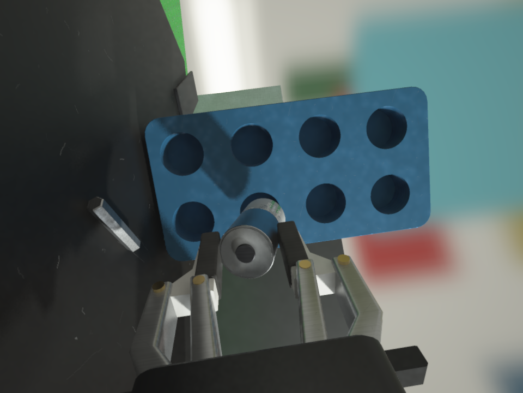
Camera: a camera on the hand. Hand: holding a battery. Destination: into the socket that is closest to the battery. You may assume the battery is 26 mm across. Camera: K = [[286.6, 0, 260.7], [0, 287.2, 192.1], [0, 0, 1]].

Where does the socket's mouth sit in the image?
(260, 212)

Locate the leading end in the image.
(264, 218)

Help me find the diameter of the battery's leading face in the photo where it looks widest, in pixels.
42 px

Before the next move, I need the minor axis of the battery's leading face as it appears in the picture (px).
39 px

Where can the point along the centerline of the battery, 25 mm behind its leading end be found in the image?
(256, 233)

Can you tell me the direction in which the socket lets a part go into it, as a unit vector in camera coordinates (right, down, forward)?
[-0.06, -0.16, 0.99]

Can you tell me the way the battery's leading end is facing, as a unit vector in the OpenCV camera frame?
[0.18, -0.22, 0.96]

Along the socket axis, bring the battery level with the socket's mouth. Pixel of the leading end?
(262, 213)

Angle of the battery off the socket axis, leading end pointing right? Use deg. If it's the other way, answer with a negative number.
14

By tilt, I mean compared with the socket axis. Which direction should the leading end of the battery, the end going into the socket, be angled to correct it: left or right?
left

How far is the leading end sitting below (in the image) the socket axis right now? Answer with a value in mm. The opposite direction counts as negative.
0.5

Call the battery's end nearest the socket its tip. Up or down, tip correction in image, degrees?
Down 4°

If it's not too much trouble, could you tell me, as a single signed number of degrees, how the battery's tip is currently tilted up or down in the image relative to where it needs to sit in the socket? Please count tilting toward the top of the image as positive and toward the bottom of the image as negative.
+4°
